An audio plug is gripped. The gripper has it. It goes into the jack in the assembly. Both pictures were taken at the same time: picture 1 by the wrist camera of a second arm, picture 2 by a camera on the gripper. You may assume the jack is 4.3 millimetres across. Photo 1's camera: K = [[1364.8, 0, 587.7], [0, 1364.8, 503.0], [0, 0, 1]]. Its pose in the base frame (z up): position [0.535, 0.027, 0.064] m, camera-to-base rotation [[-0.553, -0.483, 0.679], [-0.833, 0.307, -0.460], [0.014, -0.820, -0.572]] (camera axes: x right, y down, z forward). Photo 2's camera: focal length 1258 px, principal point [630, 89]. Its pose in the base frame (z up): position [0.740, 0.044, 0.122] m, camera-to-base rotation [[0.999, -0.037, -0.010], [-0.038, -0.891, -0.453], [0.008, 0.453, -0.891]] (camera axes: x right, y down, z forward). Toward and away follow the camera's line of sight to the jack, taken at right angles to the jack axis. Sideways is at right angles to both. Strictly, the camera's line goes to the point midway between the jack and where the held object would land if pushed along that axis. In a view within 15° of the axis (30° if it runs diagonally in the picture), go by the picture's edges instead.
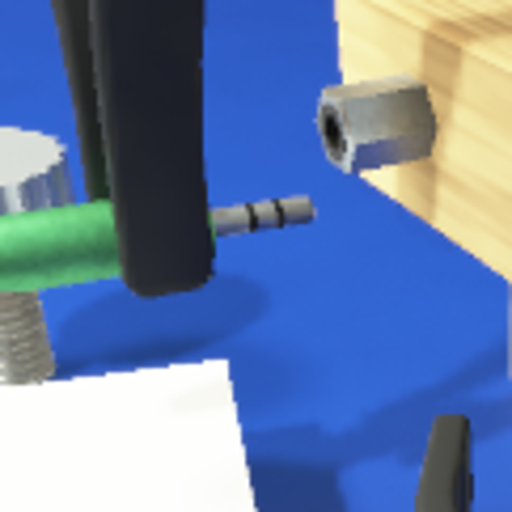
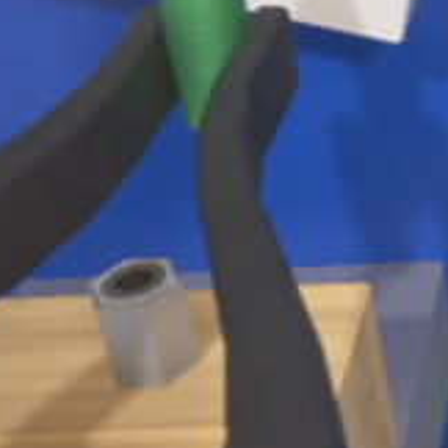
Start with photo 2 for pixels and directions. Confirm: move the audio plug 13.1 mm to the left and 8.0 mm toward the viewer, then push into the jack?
No. Swing the audio plug's tail end 4° away from the viewer, pivoting on its tip. Then make that move, and push it straight in.
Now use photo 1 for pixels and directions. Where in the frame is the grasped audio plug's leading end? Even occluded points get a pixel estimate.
[311, 208]
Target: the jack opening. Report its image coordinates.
[333, 132]
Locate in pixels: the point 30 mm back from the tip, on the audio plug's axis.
[70, 245]
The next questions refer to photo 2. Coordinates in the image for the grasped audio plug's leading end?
[242, 213]
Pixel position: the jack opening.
[133, 280]
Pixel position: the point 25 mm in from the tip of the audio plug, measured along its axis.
[207, 24]
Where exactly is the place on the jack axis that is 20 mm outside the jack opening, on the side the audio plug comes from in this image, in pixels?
[89, 120]
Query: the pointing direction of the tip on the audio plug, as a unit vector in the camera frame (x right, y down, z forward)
[0.00, 0.87, 0.50]
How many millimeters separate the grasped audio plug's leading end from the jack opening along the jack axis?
0.2 mm
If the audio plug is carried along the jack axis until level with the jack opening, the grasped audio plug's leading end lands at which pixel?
[242, 214]
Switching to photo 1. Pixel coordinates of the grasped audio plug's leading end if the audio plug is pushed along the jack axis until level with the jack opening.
[312, 208]
